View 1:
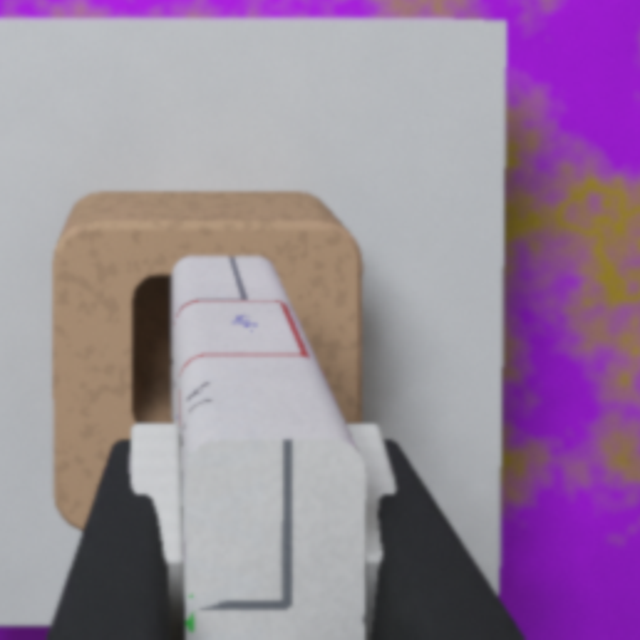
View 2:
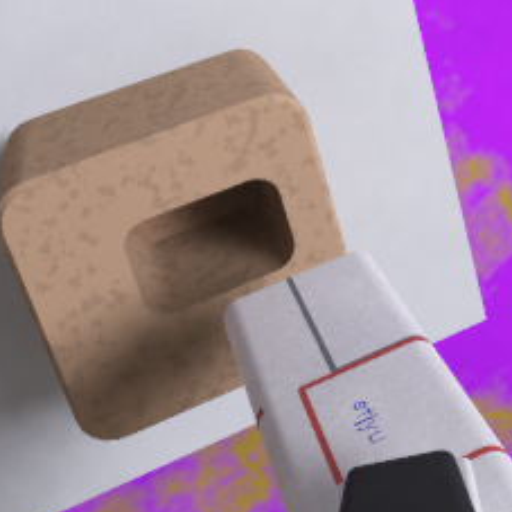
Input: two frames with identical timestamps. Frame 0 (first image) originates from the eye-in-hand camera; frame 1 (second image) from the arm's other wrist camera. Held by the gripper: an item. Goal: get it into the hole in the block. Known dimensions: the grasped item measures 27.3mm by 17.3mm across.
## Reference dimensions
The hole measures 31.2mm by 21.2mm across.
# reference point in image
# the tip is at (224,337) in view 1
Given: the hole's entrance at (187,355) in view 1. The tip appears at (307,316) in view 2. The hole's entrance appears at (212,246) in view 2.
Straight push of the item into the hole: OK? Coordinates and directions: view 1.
Not yet. Move the item 7.0 mm left and 10.3 mm farther from the camera. Then guide it straight in.
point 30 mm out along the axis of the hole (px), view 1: (192,417)
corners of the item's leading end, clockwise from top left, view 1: (172,256), (276,256), (275,418), (172,418)
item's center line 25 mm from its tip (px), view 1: (235,393)
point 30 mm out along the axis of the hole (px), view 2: (244,336)
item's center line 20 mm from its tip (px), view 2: (344,390)
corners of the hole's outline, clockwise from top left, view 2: (116,230), (273,170), (300,261), (151,322)
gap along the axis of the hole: 24.6 mm
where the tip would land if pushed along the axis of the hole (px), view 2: (273,247)
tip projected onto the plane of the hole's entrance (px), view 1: (215,296)
